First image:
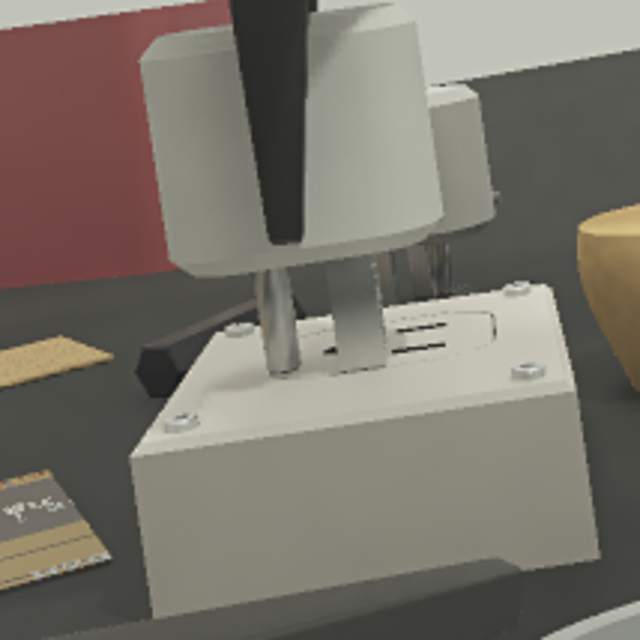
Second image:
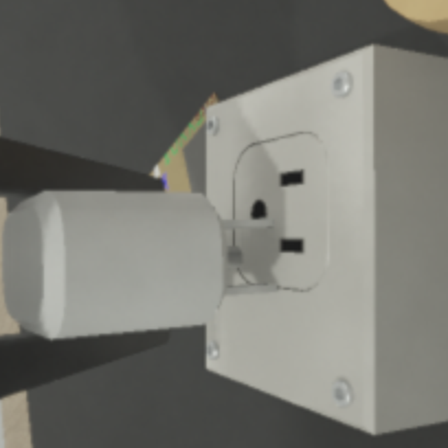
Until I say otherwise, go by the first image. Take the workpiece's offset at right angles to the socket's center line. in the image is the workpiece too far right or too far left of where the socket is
too far left

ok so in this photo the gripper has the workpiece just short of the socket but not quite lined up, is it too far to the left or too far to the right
too far to the left

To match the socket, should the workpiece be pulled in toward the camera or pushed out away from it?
Pushed out
